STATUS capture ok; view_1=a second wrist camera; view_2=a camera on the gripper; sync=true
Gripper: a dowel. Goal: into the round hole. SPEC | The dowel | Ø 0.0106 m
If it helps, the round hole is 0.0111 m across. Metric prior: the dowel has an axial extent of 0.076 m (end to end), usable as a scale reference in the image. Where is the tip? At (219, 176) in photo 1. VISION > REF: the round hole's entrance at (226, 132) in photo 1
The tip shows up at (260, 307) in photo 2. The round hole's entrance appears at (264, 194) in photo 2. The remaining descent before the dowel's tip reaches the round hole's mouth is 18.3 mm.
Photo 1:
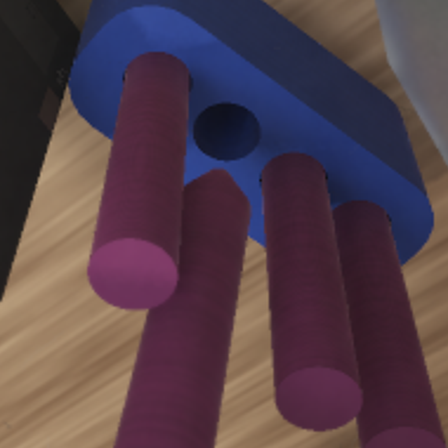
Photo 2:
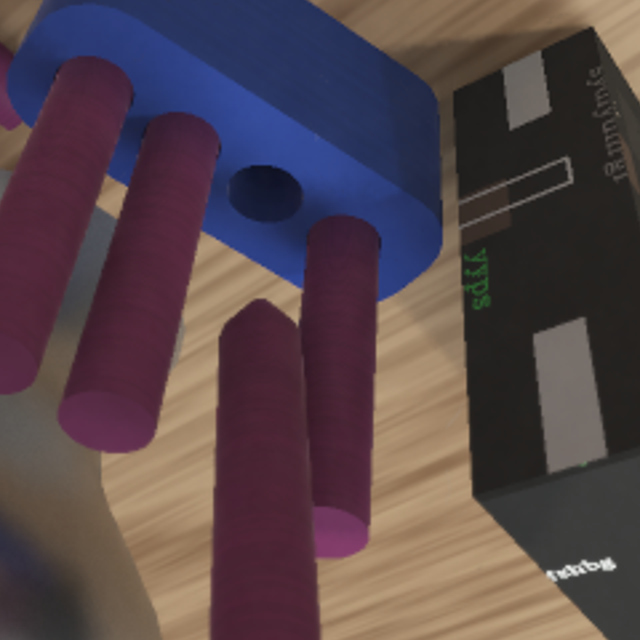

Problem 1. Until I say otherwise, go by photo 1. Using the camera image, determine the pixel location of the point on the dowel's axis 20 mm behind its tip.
(198, 280)
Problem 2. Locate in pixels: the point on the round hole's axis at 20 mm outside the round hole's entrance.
(227, 205)
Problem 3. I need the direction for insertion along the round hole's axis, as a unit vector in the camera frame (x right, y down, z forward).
[0.09, -0.42, 0.90]
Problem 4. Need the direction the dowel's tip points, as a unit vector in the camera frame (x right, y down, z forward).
[0.21, -0.53, 0.82]
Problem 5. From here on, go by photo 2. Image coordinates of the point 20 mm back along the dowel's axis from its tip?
(261, 420)
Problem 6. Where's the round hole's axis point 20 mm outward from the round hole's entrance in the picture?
(248, 297)
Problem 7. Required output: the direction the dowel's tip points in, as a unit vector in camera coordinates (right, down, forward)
[-0.03, -0.49, 0.87]
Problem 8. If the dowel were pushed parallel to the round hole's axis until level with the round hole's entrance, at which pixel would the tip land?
(274, 213)
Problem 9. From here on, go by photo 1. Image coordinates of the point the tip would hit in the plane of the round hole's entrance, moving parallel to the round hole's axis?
(219, 112)
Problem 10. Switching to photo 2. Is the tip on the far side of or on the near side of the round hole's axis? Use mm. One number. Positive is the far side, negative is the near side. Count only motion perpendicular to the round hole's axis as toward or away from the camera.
+3.5
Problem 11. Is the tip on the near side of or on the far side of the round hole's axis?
Far side
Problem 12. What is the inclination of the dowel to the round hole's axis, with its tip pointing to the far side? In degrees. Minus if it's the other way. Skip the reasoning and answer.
+9
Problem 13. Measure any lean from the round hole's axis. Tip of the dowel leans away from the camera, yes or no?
Yes
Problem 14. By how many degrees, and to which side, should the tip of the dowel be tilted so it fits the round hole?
6° to the right
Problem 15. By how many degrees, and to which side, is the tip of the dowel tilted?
6° to the left
